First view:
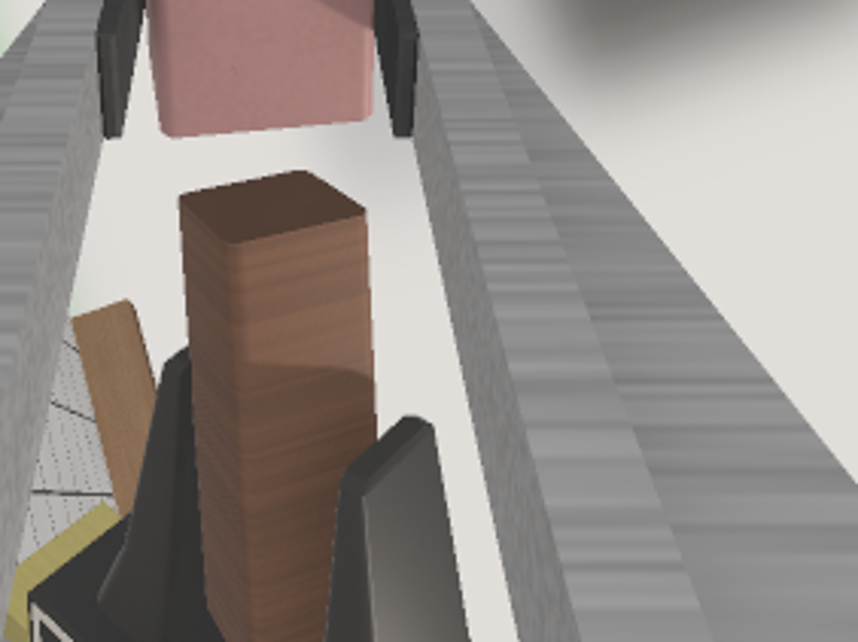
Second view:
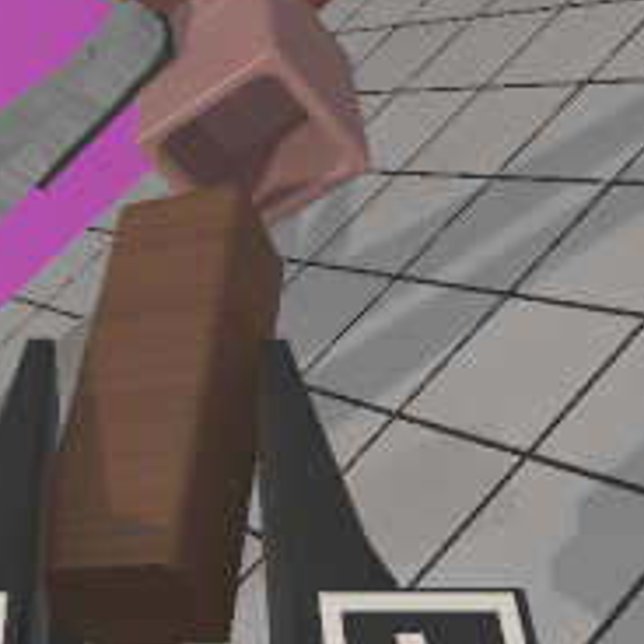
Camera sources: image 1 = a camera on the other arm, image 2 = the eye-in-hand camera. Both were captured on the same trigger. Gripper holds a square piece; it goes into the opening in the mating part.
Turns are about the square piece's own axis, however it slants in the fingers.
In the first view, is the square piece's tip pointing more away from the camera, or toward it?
toward
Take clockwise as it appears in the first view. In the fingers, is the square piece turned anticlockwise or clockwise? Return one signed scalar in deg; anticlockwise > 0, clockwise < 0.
-24.6
